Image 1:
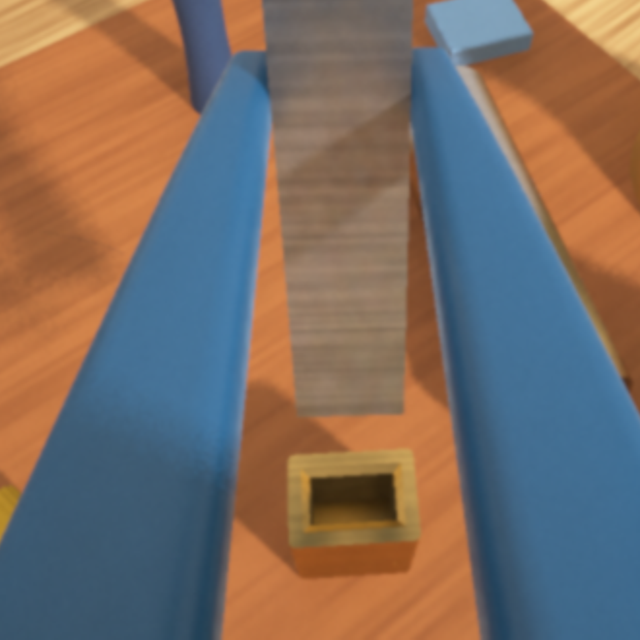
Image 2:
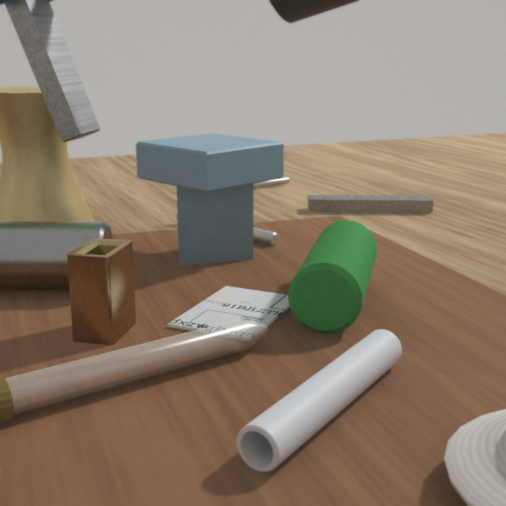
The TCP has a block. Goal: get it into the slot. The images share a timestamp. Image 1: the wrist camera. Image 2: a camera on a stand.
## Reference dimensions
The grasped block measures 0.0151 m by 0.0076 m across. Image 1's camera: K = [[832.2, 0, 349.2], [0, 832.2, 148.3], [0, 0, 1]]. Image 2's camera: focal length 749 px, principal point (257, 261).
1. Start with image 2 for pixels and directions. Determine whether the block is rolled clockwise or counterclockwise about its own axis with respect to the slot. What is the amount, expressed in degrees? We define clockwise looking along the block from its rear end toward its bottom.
Clockwise, 2°

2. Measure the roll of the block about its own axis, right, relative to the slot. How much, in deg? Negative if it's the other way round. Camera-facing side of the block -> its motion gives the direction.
-2

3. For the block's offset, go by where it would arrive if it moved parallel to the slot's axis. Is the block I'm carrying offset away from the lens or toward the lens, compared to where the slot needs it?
It's offset away from the lens.

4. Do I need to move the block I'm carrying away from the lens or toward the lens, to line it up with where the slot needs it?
I need to move it toward the lens.

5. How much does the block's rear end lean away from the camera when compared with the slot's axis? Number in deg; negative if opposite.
9

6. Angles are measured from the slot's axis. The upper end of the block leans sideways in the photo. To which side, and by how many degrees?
Left, 19°
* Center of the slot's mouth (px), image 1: (352, 496)
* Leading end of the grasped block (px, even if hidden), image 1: (350, 397)
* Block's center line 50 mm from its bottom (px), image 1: (340, 99)
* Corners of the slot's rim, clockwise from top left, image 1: (308, 475), (394, 470), (398, 518), (309, 523)
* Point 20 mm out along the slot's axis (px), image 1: (352, 465)
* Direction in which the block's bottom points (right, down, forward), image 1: [0.02, 0.84, 0.55]
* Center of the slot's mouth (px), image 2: (100, 247)
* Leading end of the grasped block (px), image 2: (82, 136)
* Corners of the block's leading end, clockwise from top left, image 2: (65, 142), (80, 136), (98, 131), (83, 137)
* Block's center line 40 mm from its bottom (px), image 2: (35, 23)
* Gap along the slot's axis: 39.4 mm
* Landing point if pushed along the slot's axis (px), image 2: (89, 246)
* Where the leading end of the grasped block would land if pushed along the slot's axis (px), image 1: (350, 471)
